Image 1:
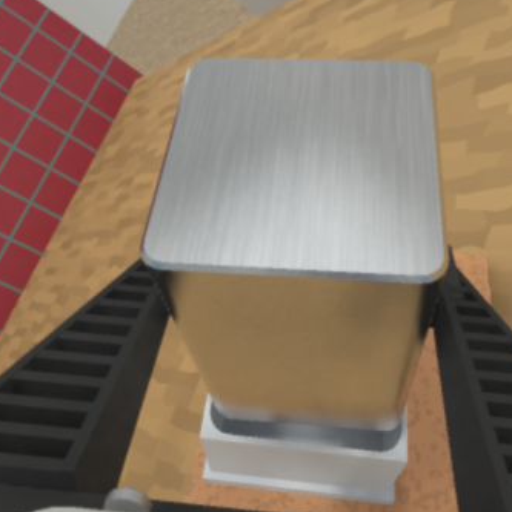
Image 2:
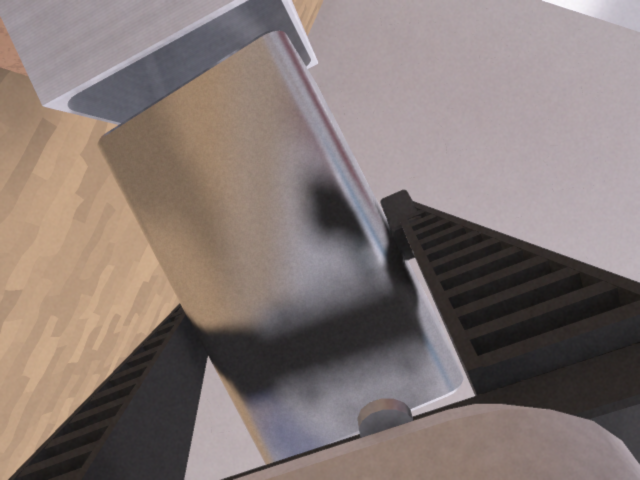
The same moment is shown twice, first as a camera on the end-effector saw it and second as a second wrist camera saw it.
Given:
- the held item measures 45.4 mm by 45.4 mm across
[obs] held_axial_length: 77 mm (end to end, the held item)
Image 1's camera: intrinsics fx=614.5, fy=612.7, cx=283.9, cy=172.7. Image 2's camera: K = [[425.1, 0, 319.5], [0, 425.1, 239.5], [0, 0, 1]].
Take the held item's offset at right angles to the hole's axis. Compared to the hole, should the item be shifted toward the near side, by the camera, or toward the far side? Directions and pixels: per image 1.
Toward the near side, 0.8 mm.
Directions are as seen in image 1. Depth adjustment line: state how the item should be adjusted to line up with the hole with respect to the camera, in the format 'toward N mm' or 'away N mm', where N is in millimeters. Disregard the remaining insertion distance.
toward 0.8 mm
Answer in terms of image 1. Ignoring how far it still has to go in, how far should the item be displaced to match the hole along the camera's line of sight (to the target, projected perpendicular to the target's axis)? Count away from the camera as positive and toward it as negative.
-0.8 mm
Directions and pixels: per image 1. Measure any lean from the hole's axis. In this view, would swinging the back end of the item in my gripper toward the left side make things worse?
Yes
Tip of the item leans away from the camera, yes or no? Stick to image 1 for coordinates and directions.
Yes
